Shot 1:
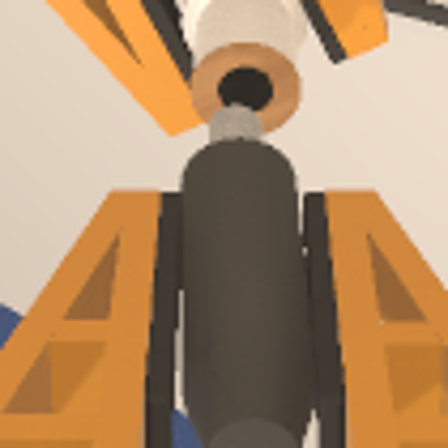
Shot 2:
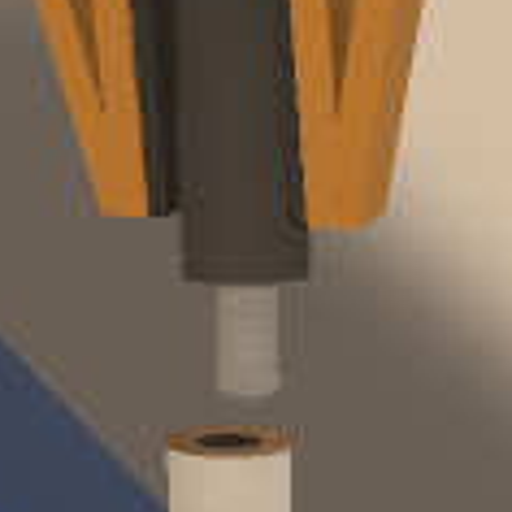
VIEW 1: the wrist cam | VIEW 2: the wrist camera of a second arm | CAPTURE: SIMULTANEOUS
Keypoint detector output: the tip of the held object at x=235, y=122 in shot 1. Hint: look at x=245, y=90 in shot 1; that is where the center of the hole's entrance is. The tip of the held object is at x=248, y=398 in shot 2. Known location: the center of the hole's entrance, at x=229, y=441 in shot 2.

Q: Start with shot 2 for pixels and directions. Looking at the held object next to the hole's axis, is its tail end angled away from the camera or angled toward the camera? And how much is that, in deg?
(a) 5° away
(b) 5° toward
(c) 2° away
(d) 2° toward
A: c

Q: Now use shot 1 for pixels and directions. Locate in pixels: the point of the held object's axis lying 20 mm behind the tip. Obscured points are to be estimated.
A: x=241, y=242

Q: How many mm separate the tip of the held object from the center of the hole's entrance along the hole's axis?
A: 4 mm

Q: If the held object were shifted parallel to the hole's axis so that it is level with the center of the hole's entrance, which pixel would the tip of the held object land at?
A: x=235, y=103

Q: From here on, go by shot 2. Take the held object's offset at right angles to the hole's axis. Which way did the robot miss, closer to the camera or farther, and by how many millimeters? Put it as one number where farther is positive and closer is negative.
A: +1 mm

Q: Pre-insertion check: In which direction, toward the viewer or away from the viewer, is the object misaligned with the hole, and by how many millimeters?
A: Away from the viewer, 1 mm

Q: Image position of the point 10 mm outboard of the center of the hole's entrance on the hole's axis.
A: x=228, y=331

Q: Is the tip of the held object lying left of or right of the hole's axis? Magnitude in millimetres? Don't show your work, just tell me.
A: 2 mm right

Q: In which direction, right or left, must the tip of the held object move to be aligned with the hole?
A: Left

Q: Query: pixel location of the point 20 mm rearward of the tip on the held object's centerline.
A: x=244, y=175

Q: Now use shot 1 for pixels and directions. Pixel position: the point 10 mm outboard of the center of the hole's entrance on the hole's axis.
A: x=246, y=142

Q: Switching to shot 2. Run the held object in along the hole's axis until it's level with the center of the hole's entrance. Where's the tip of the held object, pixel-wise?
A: x=248, y=439

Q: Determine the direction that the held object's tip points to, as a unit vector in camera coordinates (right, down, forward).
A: [0.02, 0.99, 0.10]

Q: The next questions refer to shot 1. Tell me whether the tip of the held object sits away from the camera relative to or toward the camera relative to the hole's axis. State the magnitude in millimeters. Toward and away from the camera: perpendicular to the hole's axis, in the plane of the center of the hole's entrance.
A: 2 mm away

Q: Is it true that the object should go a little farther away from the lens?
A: No
